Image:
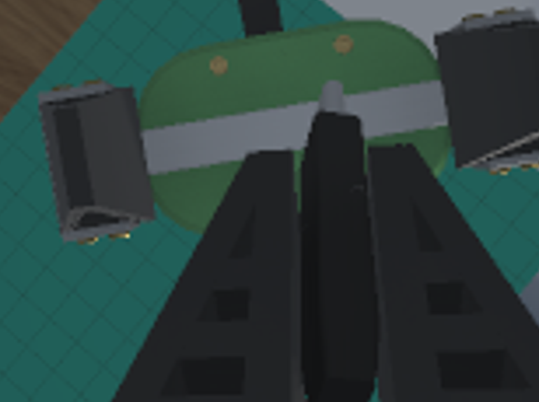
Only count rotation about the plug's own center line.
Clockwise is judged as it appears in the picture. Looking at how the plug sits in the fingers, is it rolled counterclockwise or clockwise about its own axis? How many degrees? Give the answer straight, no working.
Clockwise, 14.0 degrees
